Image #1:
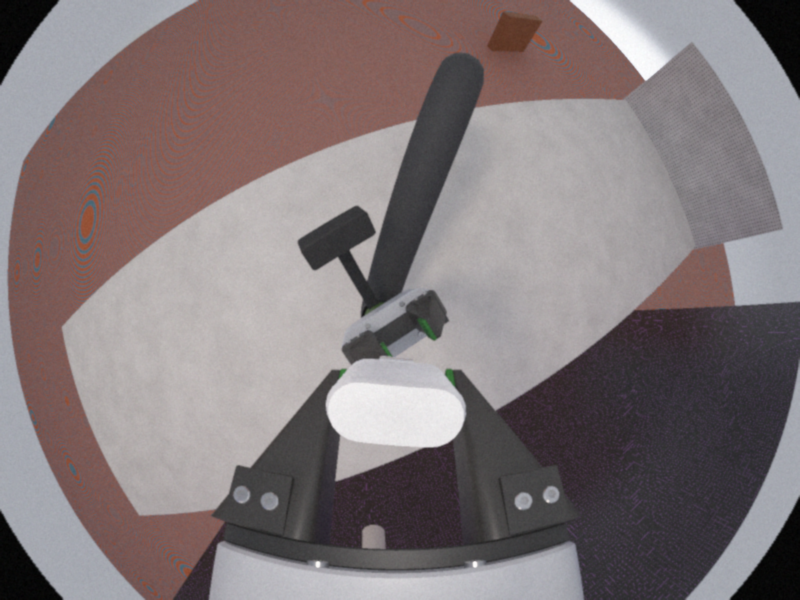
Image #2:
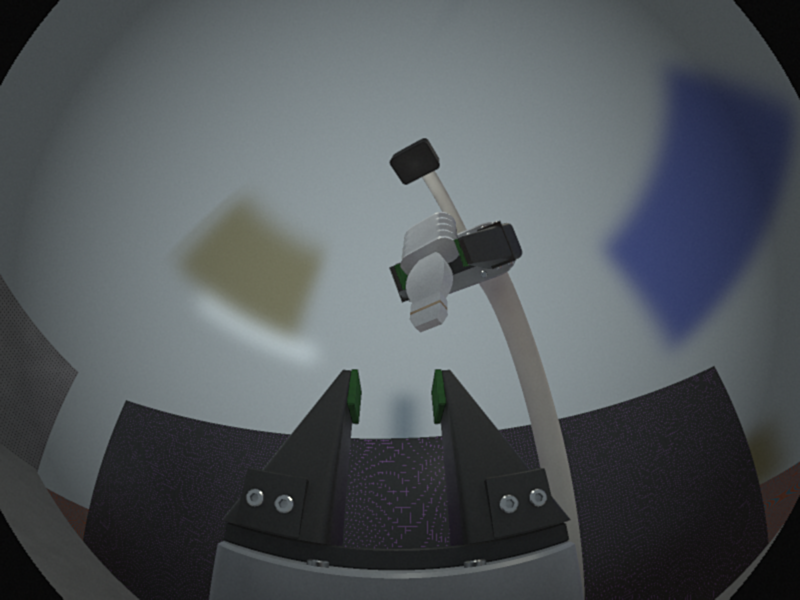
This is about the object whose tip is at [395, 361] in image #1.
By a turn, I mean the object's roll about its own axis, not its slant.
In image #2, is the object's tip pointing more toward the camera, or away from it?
Toward
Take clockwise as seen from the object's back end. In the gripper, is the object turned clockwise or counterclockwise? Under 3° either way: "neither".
Clockwise
